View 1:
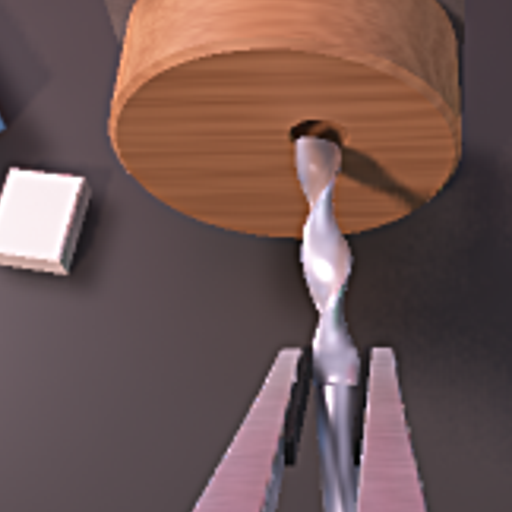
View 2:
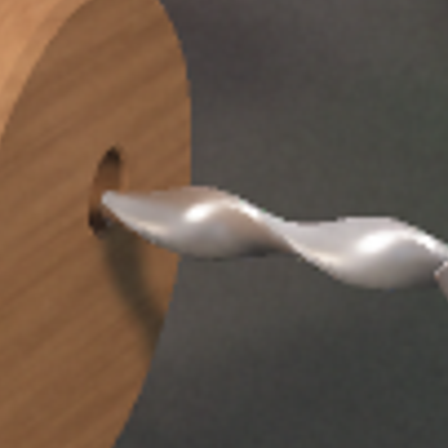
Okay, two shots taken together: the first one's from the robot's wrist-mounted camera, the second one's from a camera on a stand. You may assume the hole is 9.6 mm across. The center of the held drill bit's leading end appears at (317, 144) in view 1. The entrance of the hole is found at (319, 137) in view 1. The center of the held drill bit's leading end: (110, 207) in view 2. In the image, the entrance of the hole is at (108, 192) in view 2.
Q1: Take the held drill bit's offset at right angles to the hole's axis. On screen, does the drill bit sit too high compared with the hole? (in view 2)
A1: No

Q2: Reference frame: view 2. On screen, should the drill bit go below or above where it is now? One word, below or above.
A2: above
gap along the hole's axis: 1 mm

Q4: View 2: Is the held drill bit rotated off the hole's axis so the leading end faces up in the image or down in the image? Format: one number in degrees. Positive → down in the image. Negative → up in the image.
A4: 2.3

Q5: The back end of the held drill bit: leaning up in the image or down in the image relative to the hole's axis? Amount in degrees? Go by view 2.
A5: up, 2.3 degrees
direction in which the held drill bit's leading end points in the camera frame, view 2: [-0.94, -0.19, 0.28]

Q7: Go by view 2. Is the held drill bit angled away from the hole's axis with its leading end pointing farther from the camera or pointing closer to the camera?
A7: closer

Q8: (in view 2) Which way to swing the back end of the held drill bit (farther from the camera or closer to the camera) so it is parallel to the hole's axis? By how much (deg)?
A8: closer, 5.6 degrees
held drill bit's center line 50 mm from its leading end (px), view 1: (341, 410)
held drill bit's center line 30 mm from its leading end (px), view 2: (367, 251)
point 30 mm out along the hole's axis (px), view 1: (313, 289)
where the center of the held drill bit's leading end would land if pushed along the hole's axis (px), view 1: (317, 141)

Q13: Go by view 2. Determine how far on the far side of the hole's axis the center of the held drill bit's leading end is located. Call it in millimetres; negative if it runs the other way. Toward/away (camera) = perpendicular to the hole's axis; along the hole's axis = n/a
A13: 0
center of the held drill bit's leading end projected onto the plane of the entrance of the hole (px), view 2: (105, 206)
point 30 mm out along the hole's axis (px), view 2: (357, 245)

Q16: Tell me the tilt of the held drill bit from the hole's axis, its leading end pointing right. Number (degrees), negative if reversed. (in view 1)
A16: -6.0

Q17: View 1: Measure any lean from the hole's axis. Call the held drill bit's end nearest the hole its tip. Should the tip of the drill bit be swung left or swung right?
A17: It should be swung right.
